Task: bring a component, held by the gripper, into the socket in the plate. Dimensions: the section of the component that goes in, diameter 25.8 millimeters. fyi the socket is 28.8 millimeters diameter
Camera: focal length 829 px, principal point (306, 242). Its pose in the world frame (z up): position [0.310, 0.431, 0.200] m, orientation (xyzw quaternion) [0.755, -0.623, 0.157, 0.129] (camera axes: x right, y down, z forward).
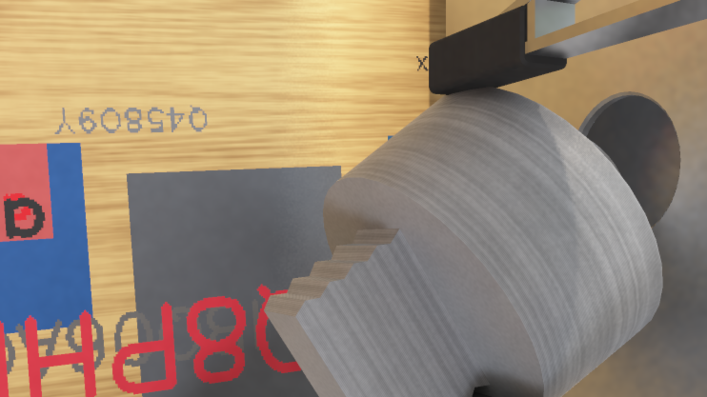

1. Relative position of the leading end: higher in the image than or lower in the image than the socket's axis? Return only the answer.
Lower
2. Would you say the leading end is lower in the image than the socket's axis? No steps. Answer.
Yes
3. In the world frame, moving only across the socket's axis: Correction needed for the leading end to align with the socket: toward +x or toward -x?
+x
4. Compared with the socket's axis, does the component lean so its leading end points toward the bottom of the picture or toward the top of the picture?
Up
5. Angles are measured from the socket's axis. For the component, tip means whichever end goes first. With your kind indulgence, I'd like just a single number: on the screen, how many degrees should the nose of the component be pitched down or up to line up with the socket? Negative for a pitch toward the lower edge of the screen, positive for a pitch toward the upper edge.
-33.5°
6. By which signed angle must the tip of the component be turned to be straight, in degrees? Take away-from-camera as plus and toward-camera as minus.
-5.0°
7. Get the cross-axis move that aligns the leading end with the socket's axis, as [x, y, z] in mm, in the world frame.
[2.1, 0.4, 2.6]
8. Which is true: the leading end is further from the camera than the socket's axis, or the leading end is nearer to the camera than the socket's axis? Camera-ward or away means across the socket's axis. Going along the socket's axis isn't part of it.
Further
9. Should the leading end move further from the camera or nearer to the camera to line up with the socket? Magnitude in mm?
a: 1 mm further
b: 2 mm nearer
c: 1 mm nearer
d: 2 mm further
b
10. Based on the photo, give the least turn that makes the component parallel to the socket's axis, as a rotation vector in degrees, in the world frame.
[-1, 0, -34]
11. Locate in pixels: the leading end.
(579, 177)
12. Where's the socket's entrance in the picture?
(620, 166)
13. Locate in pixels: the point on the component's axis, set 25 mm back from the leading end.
(494, 246)
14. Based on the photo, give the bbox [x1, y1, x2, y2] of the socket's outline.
[571, 94, 677, 237]
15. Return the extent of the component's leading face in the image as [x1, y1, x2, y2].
[536, 130, 625, 222]
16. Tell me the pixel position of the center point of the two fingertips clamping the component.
(448, 242)
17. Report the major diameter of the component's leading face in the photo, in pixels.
109
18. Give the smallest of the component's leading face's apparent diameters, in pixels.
68
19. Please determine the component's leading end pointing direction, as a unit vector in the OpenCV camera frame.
[0.76, -0.56, 0.34]
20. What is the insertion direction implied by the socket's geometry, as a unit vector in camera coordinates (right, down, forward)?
[0.92, 0.00, 0.40]
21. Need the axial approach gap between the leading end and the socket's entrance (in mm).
8
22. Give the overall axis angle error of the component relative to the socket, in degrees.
33.8
